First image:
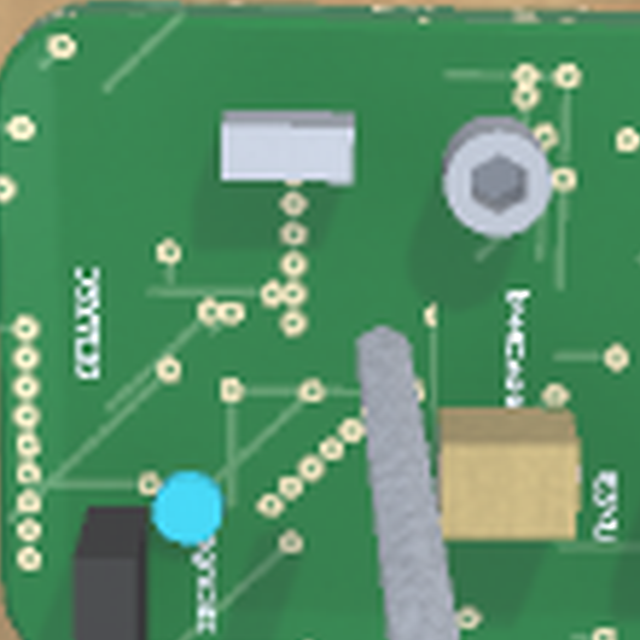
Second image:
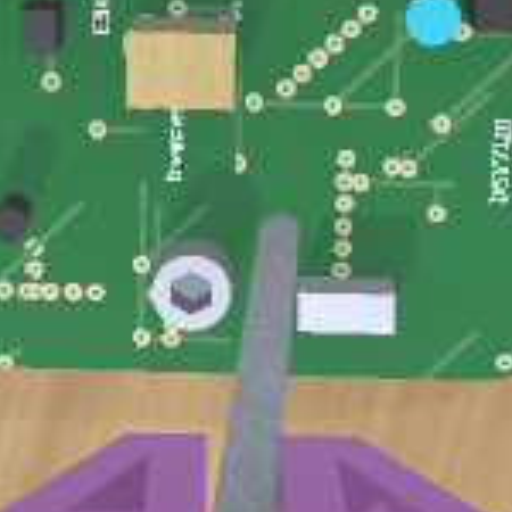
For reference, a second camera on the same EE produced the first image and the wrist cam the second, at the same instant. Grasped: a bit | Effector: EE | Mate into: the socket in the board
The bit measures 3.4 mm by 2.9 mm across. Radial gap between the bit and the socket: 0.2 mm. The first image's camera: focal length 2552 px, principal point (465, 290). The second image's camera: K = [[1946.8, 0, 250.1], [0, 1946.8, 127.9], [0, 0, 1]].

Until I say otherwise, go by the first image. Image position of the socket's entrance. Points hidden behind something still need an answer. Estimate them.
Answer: (498, 184)

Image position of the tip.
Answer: (382, 350)

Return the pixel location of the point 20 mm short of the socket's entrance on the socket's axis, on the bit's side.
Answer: (518, 271)

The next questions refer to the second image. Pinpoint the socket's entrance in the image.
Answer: (191, 293)

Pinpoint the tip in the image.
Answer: (280, 232)

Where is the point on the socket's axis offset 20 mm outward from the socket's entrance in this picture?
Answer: (180, 377)

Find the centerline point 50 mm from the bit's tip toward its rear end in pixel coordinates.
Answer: (250, 464)

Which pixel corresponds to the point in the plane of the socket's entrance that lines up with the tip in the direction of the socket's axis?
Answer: (279, 202)

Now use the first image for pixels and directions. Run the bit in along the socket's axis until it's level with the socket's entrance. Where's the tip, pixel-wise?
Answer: (381, 307)

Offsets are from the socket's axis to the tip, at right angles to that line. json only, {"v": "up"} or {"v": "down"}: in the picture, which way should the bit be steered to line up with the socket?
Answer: {"v": "up"}

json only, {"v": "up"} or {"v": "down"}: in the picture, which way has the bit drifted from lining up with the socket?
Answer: {"v": "down"}

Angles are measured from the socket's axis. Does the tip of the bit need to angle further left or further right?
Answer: Further right

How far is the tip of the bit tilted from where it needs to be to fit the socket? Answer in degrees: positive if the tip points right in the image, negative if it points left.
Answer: -2°

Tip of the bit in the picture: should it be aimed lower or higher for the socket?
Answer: lower

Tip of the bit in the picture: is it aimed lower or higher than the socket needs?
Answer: higher

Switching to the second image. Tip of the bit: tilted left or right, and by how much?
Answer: Right by 2°

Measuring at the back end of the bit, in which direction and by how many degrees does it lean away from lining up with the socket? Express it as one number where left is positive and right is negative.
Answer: +2°
